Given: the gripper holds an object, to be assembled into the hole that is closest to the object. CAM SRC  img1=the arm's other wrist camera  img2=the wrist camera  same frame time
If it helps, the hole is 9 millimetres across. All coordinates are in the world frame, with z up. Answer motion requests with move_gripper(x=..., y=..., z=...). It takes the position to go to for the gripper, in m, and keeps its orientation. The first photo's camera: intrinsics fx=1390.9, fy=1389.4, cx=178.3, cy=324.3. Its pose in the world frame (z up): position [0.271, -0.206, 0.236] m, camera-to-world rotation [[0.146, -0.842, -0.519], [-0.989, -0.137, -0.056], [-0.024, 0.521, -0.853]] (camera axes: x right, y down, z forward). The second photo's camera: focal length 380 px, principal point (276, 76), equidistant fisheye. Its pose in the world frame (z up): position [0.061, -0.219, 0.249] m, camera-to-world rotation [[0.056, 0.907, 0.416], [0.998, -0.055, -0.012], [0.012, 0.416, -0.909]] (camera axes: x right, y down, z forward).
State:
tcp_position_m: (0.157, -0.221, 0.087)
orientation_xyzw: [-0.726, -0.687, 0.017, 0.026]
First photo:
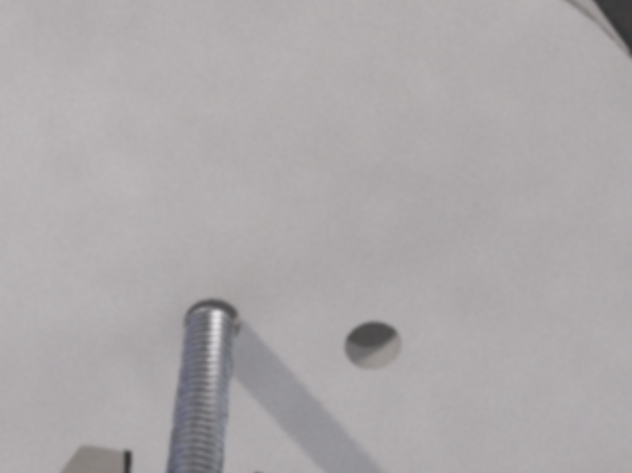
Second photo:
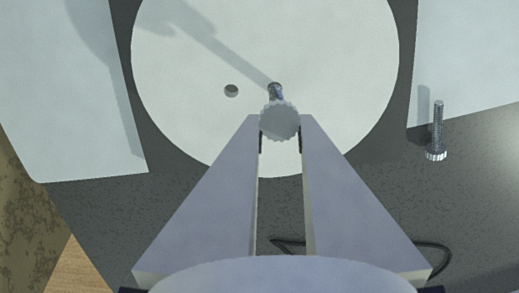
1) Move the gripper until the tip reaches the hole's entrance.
move_gripper(x=0.156, y=-0.221, z=0.085)

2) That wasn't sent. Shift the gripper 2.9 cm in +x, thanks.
move_gripper(x=0.186, y=-0.221, z=0.087)

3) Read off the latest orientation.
[-0.726, -0.687, 0.017, 0.026]
